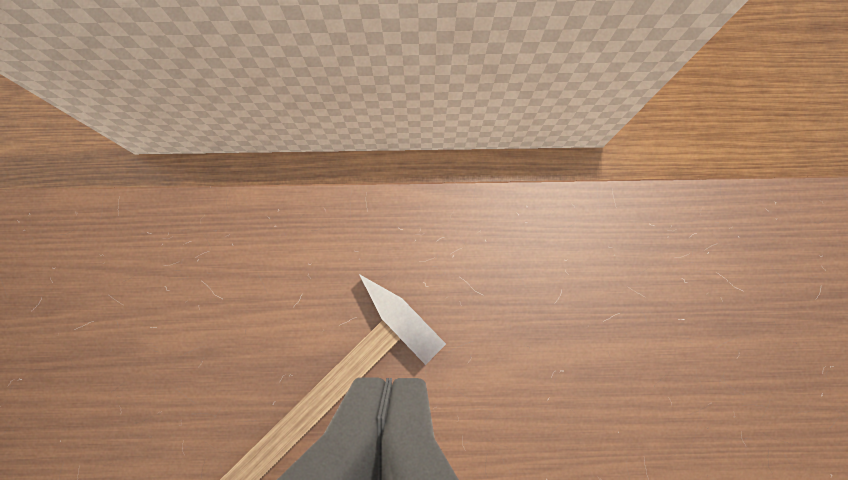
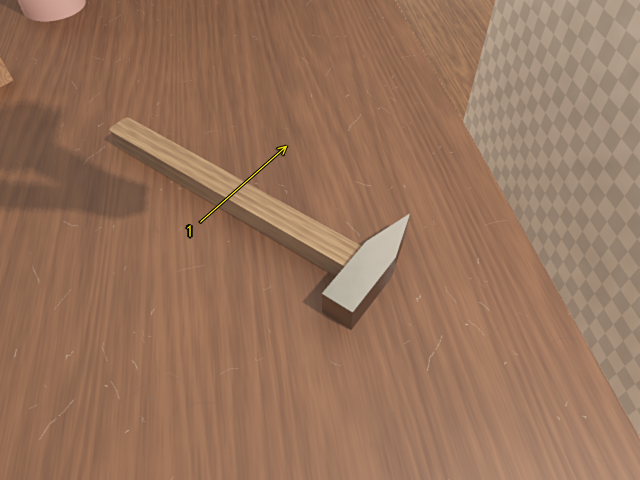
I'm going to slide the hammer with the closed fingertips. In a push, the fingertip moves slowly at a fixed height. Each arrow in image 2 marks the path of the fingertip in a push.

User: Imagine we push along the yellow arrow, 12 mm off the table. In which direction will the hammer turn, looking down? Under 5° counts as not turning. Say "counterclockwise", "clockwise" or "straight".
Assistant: clockwise
